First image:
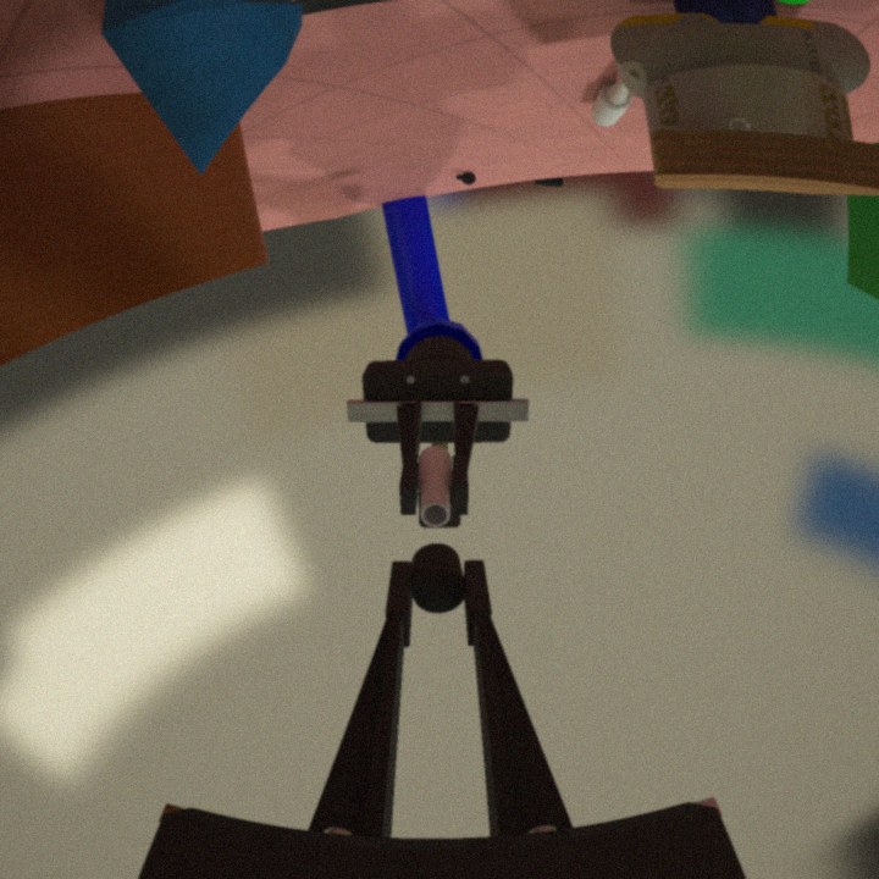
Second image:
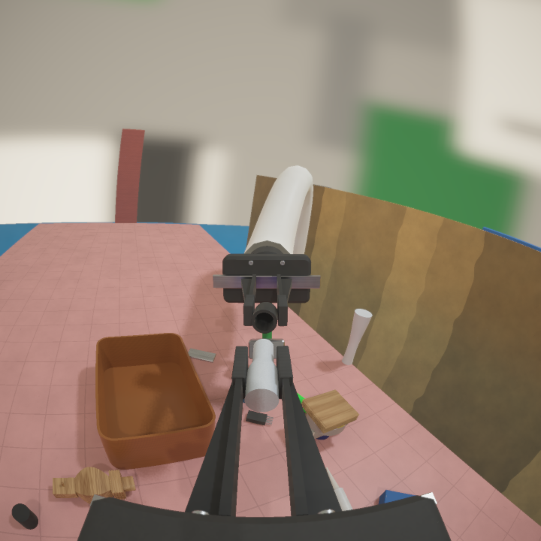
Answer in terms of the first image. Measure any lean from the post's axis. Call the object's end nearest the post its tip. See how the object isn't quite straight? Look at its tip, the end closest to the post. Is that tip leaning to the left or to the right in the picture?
Left
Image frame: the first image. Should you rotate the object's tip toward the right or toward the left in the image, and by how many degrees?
Toward the right, 3.5°
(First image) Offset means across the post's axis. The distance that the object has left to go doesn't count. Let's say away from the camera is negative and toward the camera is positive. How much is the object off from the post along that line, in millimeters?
-2.2 mm
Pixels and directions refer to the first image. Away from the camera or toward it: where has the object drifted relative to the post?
Away from it
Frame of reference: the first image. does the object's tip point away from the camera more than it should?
yes
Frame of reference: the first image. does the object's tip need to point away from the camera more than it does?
no
